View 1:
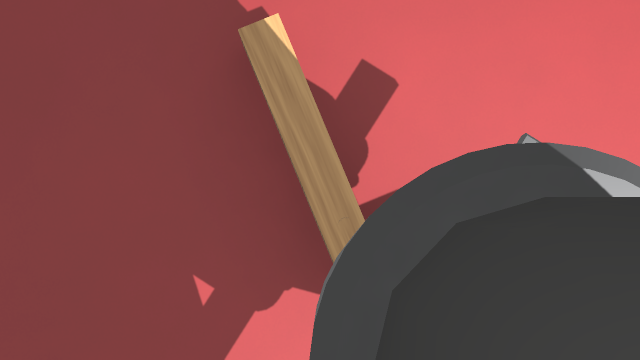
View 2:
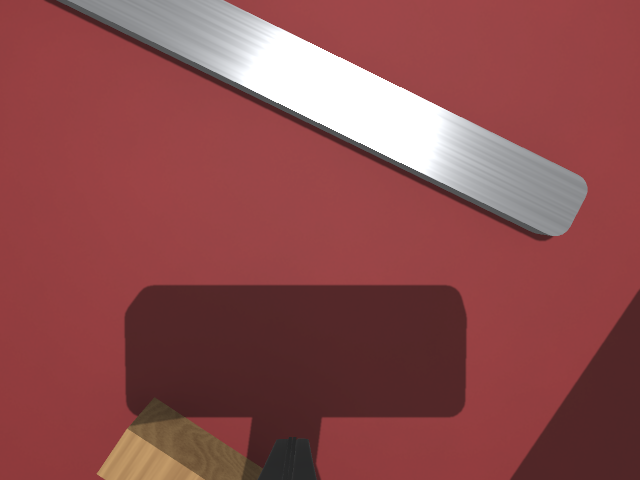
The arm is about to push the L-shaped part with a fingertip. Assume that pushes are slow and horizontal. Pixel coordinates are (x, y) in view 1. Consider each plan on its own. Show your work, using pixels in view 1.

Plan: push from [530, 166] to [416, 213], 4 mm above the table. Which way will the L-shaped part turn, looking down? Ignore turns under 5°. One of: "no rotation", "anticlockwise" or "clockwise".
Center of mass: [345, 172]
Looking along the push, its line passes 23 mm left of the center of mass.
Pushing on the left turns it clockwise.
Answer: clockwise

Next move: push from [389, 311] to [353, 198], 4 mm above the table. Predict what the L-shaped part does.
Center of mass: [345, 172]
Looking along the push, its line passes 1 mm right of the center of mass.
That leaves almost no lever to turn it.
Answer: It slides along with almost no turn.
